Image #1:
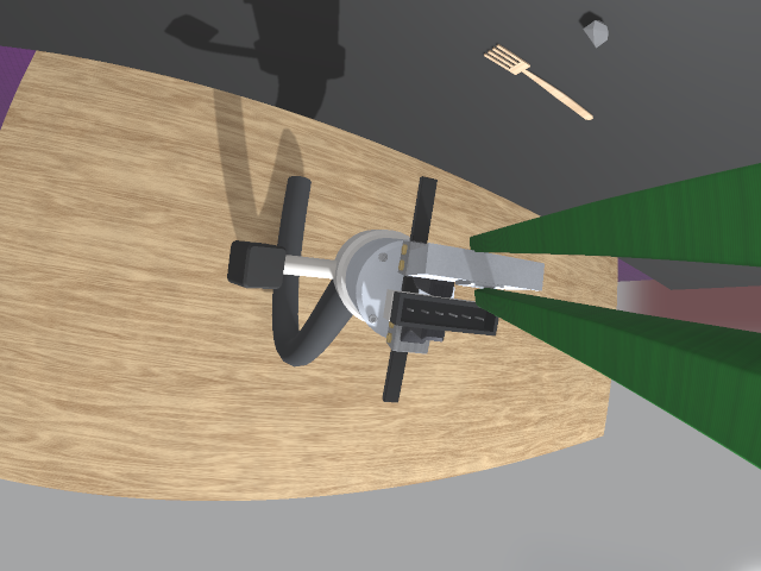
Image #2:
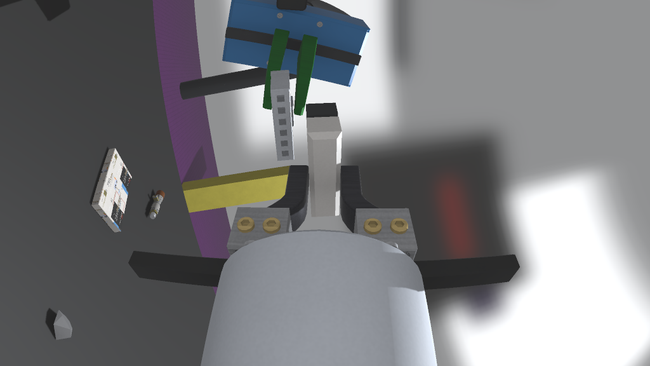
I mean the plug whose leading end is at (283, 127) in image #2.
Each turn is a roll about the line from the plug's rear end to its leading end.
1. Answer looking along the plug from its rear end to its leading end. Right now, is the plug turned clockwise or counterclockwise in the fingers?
clockwise
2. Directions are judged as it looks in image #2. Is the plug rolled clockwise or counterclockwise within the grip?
counterclockwise
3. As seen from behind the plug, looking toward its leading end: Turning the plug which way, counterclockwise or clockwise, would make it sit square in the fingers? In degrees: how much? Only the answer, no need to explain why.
counterclockwise, 15°
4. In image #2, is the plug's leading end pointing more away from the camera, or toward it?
toward
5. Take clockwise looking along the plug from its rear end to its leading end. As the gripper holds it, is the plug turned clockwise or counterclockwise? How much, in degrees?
clockwise, 15°
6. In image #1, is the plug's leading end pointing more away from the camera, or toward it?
away
